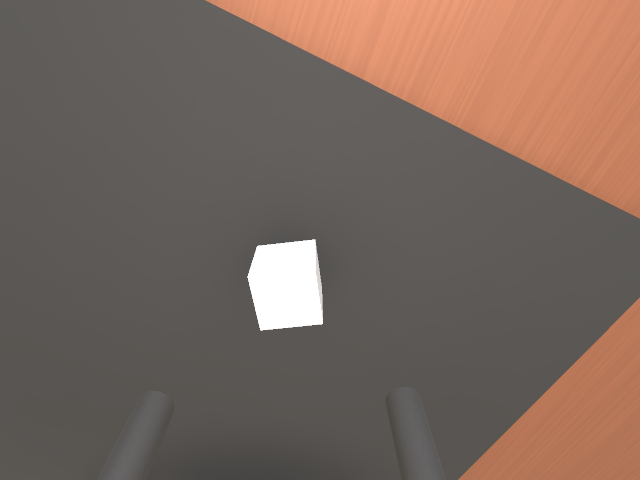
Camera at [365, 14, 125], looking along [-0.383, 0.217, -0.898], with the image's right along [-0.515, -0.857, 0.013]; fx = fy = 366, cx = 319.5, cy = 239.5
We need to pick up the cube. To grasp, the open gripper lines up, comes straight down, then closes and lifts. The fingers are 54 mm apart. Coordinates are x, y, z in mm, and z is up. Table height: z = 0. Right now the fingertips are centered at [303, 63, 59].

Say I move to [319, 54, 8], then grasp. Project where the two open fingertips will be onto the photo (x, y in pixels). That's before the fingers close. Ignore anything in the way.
[211, 246] and [362, 244]

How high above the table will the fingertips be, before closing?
8 mm

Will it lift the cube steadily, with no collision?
No.

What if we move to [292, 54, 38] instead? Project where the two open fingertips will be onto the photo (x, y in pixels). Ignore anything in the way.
[242, 356] and [413, 353]

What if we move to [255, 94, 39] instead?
[213, 465] and [358, 462]
